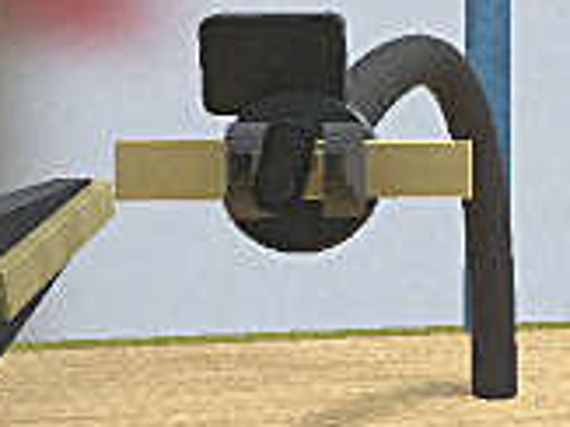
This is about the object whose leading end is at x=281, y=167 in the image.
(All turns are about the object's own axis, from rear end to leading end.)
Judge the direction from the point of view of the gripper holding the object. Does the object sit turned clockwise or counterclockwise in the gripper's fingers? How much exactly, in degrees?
12° counterclockwise

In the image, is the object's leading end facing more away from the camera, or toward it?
Toward

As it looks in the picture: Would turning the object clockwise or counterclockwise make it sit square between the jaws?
Counterclockwise

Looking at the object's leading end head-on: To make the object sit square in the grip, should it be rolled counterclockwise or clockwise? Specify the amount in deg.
12° counterclockwise
